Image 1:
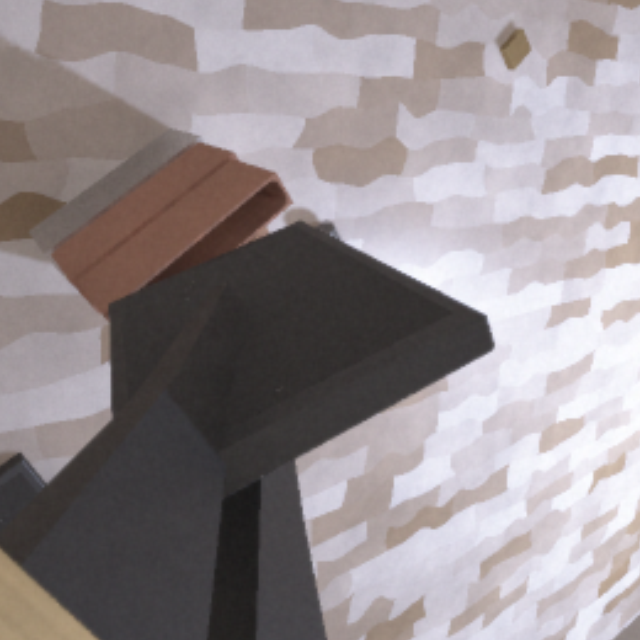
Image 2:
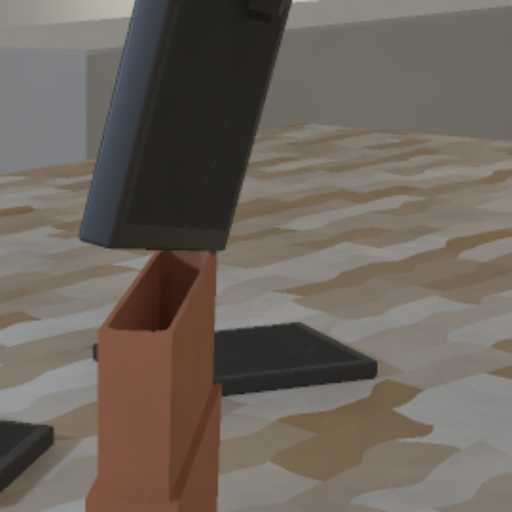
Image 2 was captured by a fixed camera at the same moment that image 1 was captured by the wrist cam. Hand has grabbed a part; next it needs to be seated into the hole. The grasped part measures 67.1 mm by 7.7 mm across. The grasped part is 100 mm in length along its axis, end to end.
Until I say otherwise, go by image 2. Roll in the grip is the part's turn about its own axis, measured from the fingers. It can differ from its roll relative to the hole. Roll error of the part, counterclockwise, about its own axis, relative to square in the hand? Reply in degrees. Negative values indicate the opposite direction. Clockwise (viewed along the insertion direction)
-14
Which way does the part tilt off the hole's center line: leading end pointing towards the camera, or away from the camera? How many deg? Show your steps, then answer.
If it were straight, the part would be seen about 78° from end-on
It's seen about 86° from end-on
Its tail end leans 86 - 78 = 8° away from the camera, so its leading end points towards the camera
Final answer: Towards, 8°
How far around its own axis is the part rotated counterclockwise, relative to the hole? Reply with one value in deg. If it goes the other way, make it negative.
-14
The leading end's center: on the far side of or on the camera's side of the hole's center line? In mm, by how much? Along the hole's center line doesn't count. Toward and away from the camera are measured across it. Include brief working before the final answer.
Image 2: leading end at x=157, y=246, hole at x=164, y=285
Image 1: leading end at x=213, y=269, hole at x=205, y=254
Let g be the gap along the axis, d the offset away from image 2's camera, and s the offset to the right in image 2
s ≈ -1.5 mm
In image 2 it looks 8.1 mm out along the axis: 0.97 g + 0.24 d = 8.1
In image 1 it looks 2.8 mm across the axis (down is positive): 0.99 d - 0.17 s = 2.8
Solving: g = 7.7 mm, d = 2.6 mm
Final answer: Far side, 2.6 mm
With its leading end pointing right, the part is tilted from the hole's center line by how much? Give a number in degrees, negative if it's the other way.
-13
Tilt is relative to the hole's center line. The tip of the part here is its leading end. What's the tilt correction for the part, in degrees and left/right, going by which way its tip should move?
13° right
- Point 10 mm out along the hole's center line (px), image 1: x=218, y=263
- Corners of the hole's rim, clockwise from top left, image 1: x=108, y=315, x=275, y=177, x=289, y=202, x=129, y=339
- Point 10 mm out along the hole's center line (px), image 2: x=165, y=238
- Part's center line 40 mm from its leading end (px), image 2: x=207, y=52
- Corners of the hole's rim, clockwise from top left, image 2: x=162, y=249, x=211, y=250, x=166, y=332, x=105, y=329
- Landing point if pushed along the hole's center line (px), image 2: x=157, y=282
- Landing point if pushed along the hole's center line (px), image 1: x=203, y=262
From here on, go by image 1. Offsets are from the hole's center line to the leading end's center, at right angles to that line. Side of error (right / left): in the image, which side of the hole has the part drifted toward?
Left
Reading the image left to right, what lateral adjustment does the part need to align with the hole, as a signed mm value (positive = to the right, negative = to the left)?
+1.0 mm
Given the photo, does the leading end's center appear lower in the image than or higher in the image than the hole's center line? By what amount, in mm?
Lower, 2.8 mm
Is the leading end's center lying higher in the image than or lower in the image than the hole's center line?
Lower
